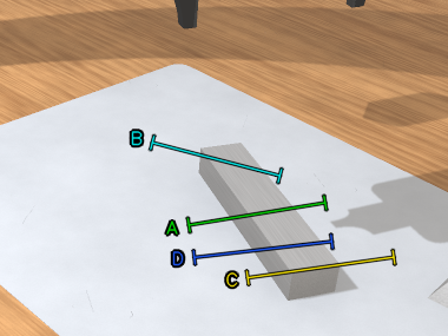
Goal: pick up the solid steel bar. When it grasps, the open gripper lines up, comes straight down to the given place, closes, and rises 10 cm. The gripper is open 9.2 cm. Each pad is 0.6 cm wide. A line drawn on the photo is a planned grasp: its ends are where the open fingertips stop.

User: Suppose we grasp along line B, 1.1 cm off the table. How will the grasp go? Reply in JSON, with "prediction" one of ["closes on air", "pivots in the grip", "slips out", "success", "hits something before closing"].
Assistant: {"prediction": "slips out"}
